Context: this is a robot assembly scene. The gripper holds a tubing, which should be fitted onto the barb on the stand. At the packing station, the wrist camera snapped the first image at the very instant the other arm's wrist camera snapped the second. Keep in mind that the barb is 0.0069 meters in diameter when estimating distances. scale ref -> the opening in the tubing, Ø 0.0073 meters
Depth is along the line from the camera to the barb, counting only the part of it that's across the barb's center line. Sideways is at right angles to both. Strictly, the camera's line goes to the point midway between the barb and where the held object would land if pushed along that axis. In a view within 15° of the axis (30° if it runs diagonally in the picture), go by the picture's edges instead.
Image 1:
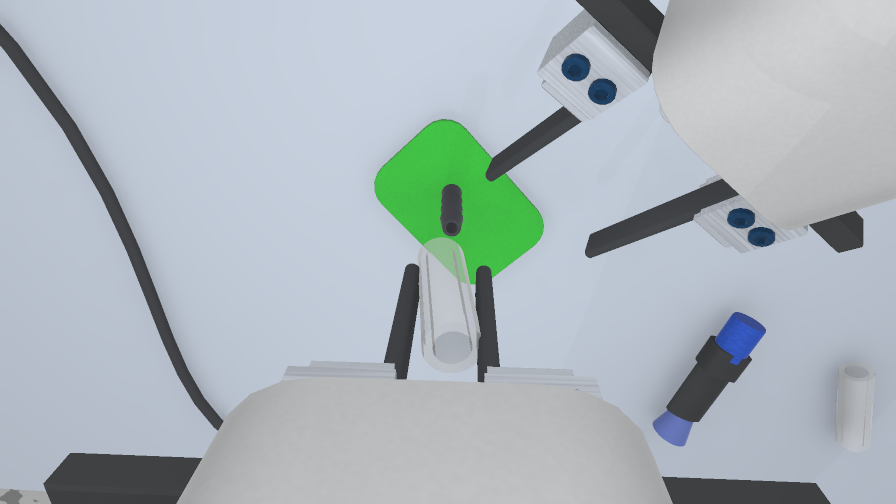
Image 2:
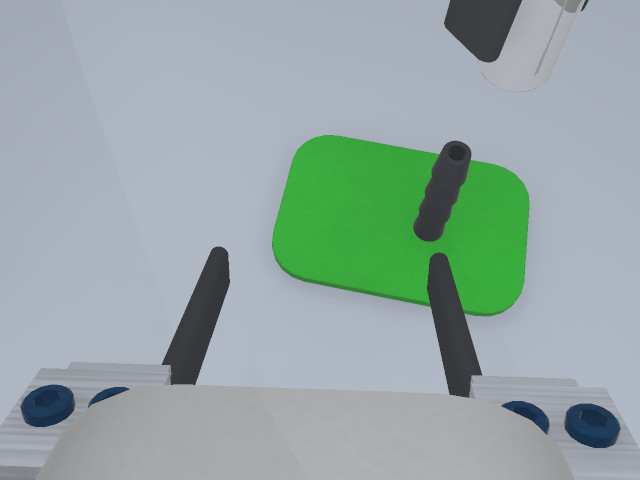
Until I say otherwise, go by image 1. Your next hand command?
Tilt the tubing's back end 4° to the left, pivoting on its leading end. Shift the tubing 2.6 mm to the right and 2.2 mm further from the camera. Then guide it straight on.
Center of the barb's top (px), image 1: (451, 228)
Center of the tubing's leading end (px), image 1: (440, 258)
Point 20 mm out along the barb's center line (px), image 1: (451, 258)
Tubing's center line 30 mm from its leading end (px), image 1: (449, 327)
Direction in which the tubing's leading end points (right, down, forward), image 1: [-0.06, -0.44, 0.90]
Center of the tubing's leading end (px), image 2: (515, 62)
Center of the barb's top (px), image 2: (456, 152)
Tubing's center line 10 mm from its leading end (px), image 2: (532, 13)
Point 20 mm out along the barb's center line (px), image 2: (484, 79)
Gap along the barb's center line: 24.3 mm
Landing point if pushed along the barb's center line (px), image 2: (475, 154)
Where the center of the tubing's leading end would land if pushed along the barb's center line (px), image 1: (442, 220)

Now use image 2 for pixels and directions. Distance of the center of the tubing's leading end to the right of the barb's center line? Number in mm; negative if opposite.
+3.2

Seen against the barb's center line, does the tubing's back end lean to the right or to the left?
Left
